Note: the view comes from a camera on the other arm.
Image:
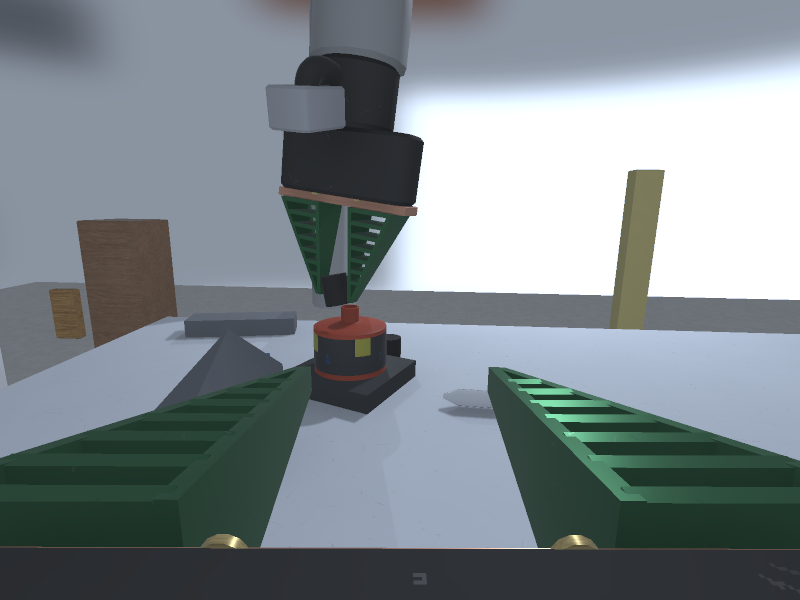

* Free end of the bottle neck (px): (349, 306)
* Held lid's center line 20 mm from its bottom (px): (333, 277)
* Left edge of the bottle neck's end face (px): (340, 306)
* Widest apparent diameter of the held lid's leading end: 26 px
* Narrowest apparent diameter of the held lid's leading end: 3 px
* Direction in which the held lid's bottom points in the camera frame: [0.17, 0.98, 0.13]
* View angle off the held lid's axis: 83.6°
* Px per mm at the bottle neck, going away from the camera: 0.3
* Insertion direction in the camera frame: [-0.01, 0.98, 0.22]
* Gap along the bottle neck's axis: 5 mm
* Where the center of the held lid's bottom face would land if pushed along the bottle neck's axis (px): (339, 310)
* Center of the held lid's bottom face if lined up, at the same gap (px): (349, 300)
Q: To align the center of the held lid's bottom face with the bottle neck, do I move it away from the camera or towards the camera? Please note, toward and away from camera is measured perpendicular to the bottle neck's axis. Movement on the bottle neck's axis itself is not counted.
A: Away
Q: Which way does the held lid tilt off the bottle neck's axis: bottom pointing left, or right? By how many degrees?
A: Right, 10.1°
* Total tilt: 11.9°
